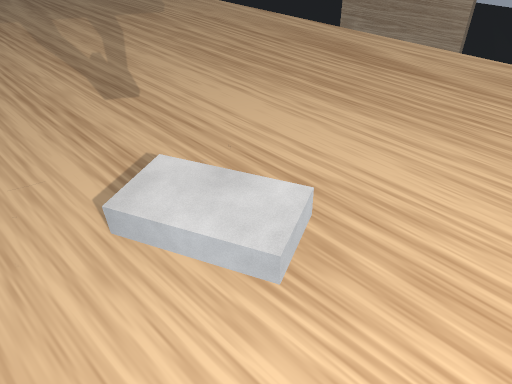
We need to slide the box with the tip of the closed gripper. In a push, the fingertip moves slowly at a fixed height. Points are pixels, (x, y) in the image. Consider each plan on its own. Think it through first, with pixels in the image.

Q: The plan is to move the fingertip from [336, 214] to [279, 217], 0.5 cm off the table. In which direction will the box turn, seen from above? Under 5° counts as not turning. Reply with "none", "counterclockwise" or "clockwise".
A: Center of mass: [211, 210]
Looking along the push, its line passes 0.2 cm left of the center of mass.
That leaves almost no lever to turn it.
Answer: none

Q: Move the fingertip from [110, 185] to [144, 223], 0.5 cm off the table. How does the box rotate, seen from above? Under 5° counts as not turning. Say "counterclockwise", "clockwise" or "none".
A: Center of mass: [211, 210]
Looking along the push, its line passes 3.6 cm right of the center of mass.
Pushing on the right turns it counterclockwise.
Answer: counterclockwise

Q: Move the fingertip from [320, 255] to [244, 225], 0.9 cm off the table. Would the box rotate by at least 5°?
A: Center of mass: [211, 210]
The line of the push goes through the center of mass.
That leaves almost no lever to turn it.
Answer: No.

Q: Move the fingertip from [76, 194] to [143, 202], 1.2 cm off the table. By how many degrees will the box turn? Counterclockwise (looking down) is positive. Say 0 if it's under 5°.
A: Center of mass: [211, 210]
The line of the push goes through the center of mass.
That leaves almost no lever to turn it.
Answer: 0

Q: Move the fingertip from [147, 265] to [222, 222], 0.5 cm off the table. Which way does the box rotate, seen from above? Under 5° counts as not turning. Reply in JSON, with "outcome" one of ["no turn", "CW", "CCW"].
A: Center of mass: [211, 210]
Looking along the push, its line passes 0.8 cm right of the center of mass.
Pushing on the right turns it counterclockwise.
Answer: {"outcome": "CCW"}
